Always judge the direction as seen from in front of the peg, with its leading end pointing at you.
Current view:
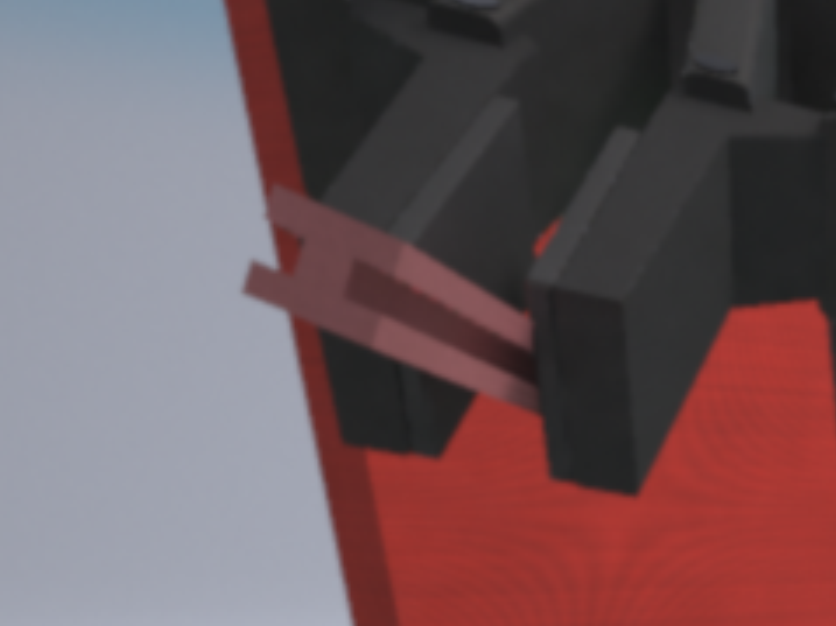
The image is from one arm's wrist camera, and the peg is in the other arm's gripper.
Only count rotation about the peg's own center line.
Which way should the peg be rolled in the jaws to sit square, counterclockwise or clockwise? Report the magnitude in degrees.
14° counterclockwise
